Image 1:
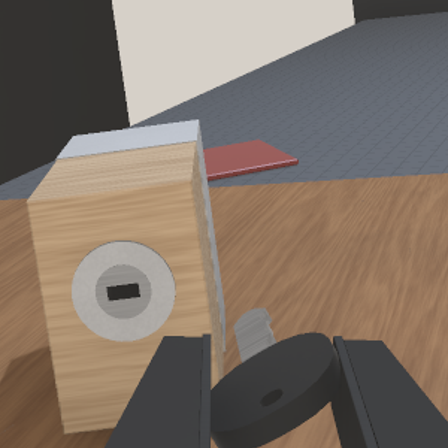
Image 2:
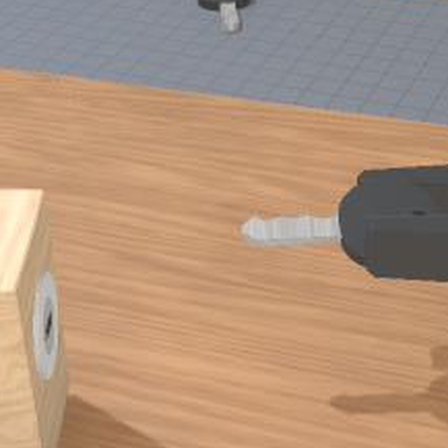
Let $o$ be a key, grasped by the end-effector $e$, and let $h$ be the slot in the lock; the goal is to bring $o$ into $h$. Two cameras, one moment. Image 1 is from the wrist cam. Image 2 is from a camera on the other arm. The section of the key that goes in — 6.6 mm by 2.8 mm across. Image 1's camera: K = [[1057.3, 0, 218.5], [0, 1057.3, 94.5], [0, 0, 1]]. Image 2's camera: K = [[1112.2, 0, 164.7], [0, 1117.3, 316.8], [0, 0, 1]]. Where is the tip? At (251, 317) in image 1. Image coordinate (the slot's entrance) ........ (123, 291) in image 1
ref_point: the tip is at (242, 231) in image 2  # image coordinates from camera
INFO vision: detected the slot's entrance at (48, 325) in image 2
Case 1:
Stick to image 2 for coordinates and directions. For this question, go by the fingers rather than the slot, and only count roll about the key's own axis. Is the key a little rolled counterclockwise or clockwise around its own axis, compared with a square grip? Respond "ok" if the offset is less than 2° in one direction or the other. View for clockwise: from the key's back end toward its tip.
Counterclockwise
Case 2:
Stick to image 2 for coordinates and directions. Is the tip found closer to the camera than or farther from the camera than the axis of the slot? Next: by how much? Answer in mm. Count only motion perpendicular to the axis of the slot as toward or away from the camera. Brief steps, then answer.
Image 2: tip at (242, 231), slot at (48, 325)
Image 1: tip at (251, 317), slot at (123, 291)
Let g be the gap along the axis, d the offset away from image 2's camera, and s the offset downward in image 2
s ≈ -20.9 mm
In image 2 it looks 44.6 mm out along the axis: 0.98 g + 0.19 d + 0.01 s = 44.6
In image 1 it looks 24.0 mm across the axis (right is positive): 0.97 d - 0.22 s = 24.0
Solving: g = 41.8 mm, d = 20.0 mm
So: 20.0 mm farther
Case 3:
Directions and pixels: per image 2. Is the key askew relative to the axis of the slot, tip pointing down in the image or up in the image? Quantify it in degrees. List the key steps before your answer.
Tip at (242, 231)
20 mm back along its center line: (329, 227)
If it were straight, that would be at (329, 231)
The difference has a component of 4.0 px up in the image
At about 4.37 px/mm, that's 4.0 / 4.37 = 0.9 mm
Its back end leans asin(0.9 / 20) = 3° that way, so its tip points down in the image
So: 3° down
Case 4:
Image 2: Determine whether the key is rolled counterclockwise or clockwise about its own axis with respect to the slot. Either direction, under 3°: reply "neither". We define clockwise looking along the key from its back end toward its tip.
Counterclockwise
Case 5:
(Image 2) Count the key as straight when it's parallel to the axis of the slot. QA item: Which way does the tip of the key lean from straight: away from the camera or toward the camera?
The tip leans 3° toward the camera.
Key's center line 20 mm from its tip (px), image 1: (263, 357)
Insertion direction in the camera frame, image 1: [0.00, -0.14, 0.99]
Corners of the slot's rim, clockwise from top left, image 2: (50, 309), (51, 321), (47, 342), (45, 330)
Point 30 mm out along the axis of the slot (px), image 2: (186, 325)
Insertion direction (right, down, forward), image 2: [-1.00, 0.00, 0.08]
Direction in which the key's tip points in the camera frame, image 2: [-1.00, 0.05, 0.04]
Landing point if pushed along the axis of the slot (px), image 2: (63, 232)
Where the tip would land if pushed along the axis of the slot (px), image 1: (245, 252)
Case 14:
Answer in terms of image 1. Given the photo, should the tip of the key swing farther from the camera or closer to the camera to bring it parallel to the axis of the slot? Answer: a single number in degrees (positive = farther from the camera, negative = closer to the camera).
-1
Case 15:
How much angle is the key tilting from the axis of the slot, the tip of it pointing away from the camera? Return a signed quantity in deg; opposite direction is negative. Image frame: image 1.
1
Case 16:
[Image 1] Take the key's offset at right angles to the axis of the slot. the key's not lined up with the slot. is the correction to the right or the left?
to the left
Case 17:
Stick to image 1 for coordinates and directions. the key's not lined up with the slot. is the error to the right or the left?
to the right
